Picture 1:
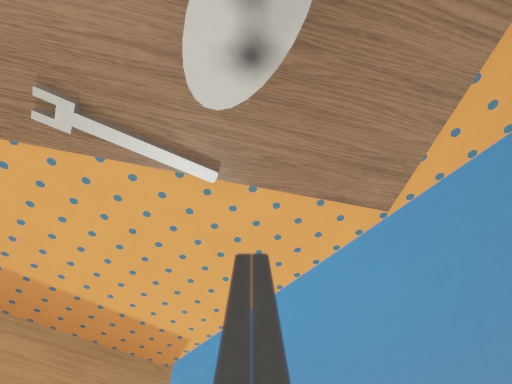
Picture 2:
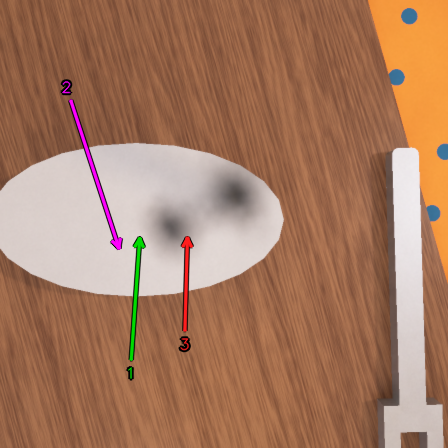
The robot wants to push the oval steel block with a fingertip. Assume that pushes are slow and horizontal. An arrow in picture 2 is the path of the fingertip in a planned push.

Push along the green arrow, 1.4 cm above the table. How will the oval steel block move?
It slides along with almost no turn.
